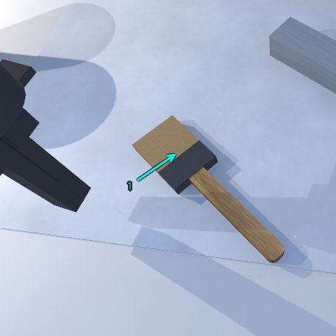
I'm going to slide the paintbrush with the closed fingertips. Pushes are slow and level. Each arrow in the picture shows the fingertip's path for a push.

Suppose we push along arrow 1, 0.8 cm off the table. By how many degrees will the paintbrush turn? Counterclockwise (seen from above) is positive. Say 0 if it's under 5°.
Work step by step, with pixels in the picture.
The push goes from [138, 179] to [174, 154].
In the picture, it goes mostly right.
The center of mass is at [197, 175].
The push's line passes above the center of mass.
Pushing right, above the center of mass, turns it clockwise.
Answer: -18
